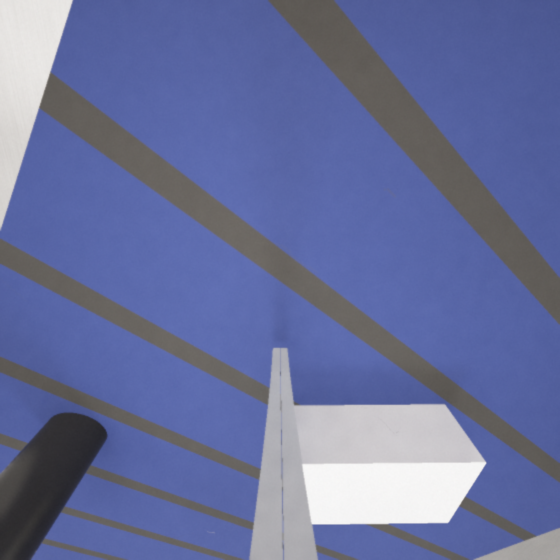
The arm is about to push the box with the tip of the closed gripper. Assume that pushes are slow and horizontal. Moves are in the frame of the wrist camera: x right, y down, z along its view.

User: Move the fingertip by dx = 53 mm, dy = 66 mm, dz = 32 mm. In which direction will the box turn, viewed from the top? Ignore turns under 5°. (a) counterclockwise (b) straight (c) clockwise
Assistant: b
